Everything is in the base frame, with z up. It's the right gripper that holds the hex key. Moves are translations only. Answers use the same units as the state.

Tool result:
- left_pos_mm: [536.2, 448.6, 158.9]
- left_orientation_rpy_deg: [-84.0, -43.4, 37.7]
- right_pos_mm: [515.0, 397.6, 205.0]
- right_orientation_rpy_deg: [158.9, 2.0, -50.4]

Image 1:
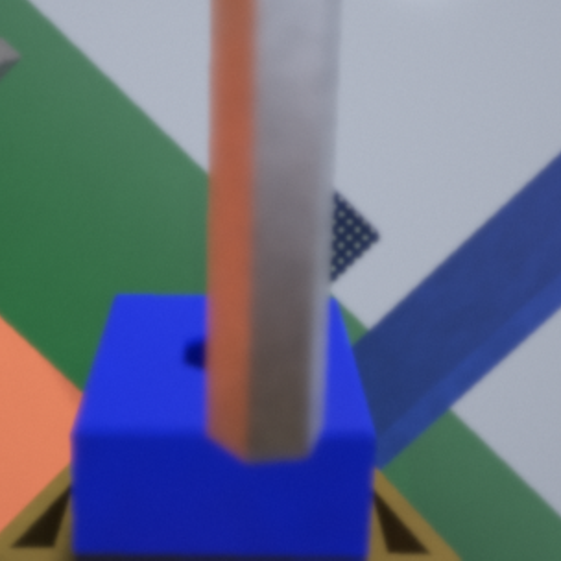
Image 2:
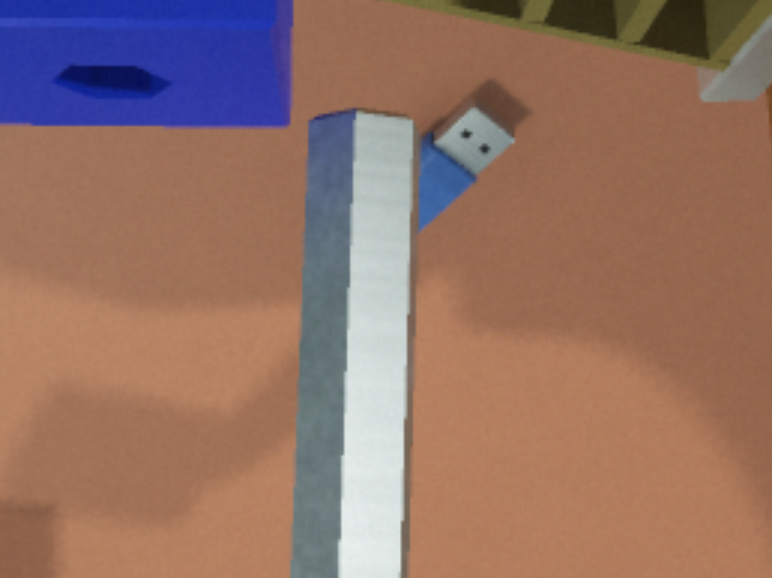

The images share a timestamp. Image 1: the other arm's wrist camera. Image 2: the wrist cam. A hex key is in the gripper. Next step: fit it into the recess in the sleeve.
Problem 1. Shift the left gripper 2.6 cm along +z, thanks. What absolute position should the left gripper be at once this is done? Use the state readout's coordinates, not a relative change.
[536.2, 448.6, 184.9]
